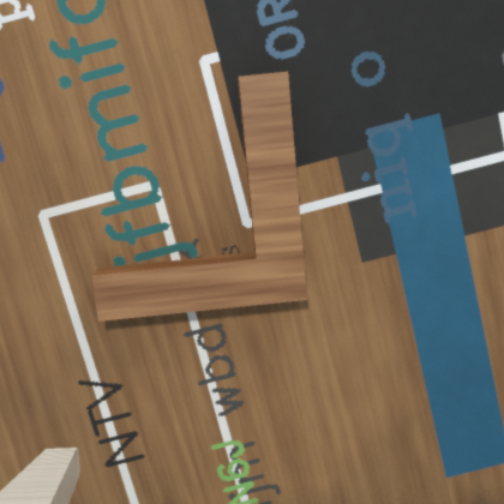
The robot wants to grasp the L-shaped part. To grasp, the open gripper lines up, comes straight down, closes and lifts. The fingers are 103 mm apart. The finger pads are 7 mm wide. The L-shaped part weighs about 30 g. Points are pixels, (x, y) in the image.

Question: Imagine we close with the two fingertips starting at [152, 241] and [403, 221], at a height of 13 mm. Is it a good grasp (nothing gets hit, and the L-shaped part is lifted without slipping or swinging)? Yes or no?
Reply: Yes
